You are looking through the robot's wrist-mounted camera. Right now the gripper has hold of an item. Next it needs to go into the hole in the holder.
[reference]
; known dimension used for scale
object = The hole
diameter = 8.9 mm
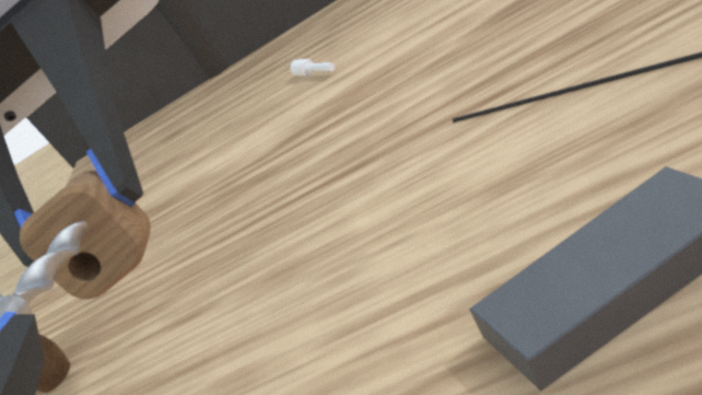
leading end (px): [78, 231]
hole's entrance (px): [84, 267]
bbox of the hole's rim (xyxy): [68, 252, 100, 281]
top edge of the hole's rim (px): [83, 252]
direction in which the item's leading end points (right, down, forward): [-0.01, -0.36, 0.93]
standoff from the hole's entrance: 4.2 mm
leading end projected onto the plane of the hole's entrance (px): [81, 226]
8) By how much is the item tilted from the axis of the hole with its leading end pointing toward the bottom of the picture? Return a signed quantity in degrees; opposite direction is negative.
-6
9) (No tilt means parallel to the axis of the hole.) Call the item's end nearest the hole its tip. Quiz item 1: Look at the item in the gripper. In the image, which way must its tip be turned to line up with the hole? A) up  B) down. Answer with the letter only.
B
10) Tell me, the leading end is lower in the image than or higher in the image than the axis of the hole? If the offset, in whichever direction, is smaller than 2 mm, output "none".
higher
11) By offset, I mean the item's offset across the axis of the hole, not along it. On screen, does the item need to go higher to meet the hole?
No
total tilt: 9 deg
